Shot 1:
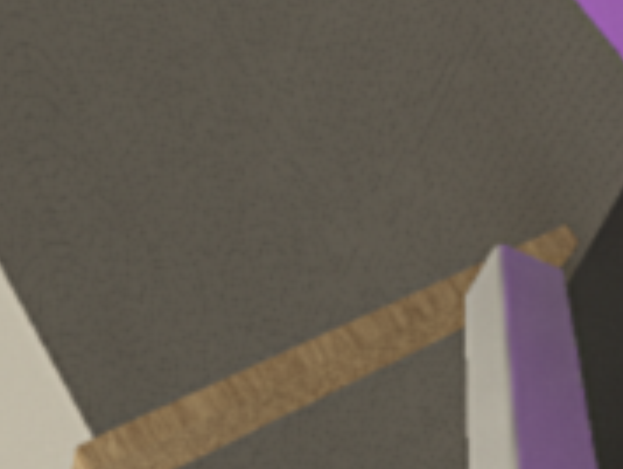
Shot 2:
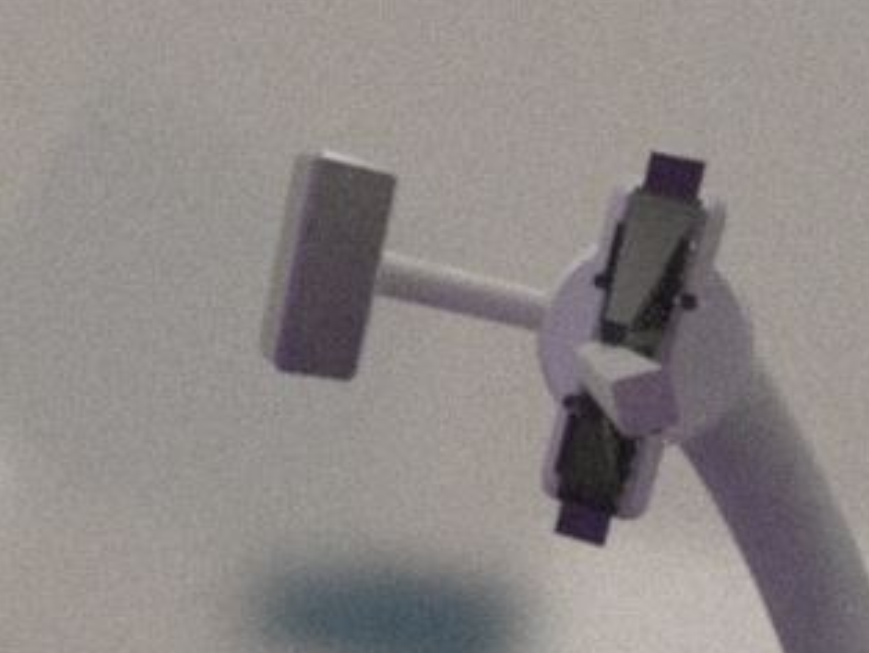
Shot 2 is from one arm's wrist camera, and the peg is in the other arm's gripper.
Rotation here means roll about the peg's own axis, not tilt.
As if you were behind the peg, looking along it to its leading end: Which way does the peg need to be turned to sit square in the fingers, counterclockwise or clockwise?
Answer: Counterclockwise
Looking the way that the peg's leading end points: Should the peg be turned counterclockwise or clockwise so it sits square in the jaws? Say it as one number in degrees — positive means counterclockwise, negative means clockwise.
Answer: +28
